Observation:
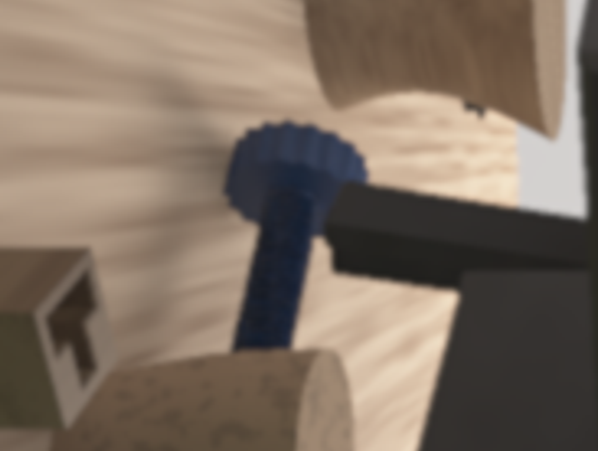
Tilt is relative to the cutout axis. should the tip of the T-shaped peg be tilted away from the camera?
yes

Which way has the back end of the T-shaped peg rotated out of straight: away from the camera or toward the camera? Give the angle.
Away from the camera, 4°

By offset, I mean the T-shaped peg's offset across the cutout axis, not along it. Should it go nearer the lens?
Yes

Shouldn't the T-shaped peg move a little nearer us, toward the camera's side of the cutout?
Yes

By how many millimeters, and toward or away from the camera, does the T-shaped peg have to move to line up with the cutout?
6.3 mm toward the camera.

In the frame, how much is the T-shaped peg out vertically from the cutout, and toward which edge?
9.3 mm, toward the top edge

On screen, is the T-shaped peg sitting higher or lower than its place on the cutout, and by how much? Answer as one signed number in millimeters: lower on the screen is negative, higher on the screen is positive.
+9.3 mm

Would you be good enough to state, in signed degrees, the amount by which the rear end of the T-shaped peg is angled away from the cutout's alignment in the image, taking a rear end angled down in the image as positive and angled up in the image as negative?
+9°
